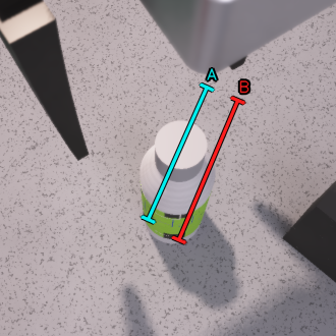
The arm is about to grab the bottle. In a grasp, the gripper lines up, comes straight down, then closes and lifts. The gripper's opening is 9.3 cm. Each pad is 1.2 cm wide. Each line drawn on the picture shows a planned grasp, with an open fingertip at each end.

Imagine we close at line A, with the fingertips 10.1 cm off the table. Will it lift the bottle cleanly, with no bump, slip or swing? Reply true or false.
true
